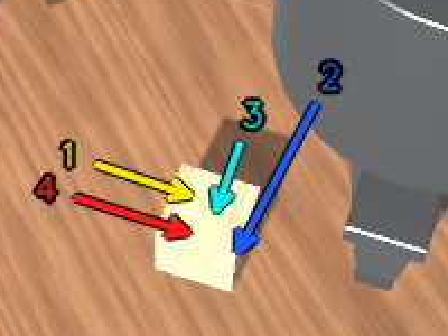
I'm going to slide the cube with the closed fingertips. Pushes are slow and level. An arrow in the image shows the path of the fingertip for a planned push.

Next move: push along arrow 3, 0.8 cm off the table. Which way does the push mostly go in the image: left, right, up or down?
down

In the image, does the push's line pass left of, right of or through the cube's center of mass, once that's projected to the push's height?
Through it

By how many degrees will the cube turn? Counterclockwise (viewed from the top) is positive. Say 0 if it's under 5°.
0
